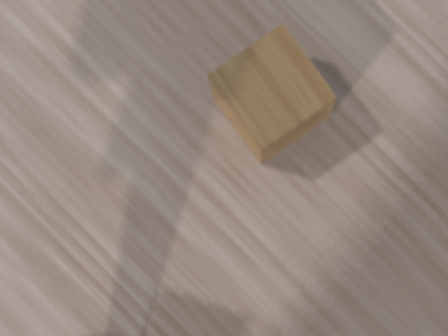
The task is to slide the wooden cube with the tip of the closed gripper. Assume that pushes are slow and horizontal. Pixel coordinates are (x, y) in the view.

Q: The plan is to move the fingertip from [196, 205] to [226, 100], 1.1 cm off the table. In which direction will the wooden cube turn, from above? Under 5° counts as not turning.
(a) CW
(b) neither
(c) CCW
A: a
